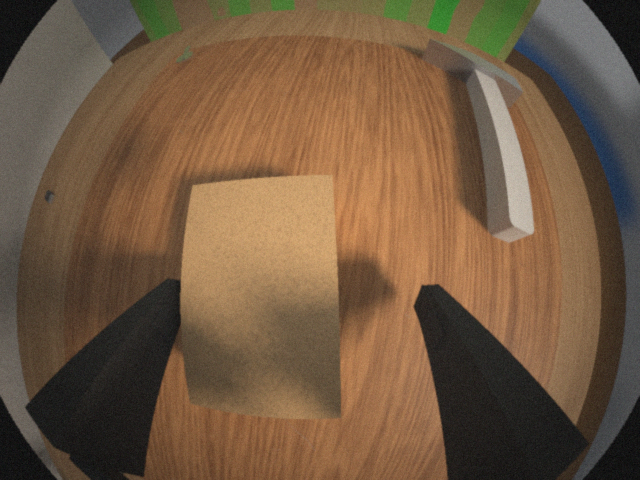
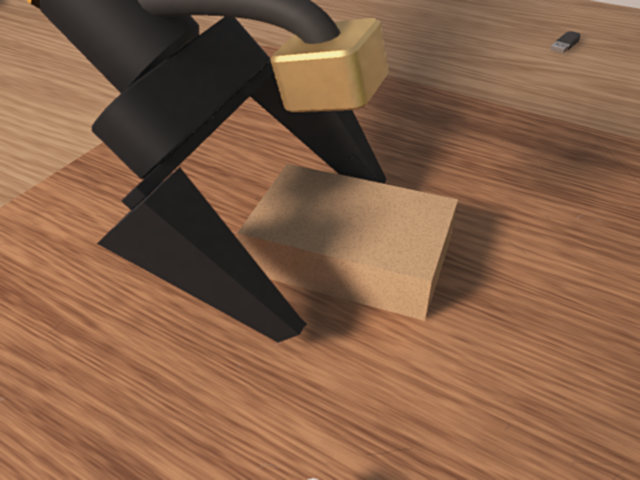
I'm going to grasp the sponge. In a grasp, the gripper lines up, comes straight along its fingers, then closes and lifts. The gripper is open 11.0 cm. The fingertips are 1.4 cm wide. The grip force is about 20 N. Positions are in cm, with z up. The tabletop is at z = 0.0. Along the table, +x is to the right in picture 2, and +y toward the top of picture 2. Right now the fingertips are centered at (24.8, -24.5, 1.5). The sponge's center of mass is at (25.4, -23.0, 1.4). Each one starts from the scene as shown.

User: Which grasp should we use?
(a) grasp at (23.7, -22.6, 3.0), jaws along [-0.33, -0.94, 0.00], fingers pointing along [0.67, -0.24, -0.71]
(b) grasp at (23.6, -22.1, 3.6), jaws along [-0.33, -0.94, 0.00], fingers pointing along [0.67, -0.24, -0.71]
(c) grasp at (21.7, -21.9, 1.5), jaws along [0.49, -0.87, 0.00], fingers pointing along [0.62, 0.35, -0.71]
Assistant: (a)

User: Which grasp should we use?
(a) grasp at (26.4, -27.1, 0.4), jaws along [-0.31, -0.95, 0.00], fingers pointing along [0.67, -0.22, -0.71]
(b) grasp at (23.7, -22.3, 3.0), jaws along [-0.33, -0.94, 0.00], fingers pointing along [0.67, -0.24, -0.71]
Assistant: (b)

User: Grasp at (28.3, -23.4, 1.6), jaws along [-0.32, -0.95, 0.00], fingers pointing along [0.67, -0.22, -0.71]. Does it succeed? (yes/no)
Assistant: yes

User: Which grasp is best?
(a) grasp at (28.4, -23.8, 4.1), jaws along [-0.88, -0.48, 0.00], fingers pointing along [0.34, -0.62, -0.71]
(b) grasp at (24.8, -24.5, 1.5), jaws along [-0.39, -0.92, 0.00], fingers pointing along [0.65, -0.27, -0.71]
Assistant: (b)

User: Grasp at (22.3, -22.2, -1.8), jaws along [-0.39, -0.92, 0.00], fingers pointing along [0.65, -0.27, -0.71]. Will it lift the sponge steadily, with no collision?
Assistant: No
